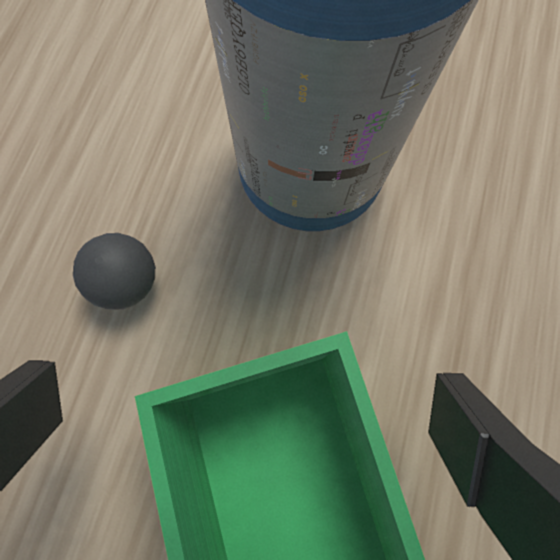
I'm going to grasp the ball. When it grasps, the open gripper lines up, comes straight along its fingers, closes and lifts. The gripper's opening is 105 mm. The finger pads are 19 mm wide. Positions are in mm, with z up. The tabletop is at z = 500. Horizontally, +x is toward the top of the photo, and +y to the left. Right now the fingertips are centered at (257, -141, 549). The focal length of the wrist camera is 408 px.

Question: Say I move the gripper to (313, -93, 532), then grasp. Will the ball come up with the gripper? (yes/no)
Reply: no

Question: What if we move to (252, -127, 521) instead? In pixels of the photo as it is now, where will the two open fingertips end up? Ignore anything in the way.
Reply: (58, 404) and (360, 413)

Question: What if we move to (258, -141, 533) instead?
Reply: (86, 388) and (413, 399)
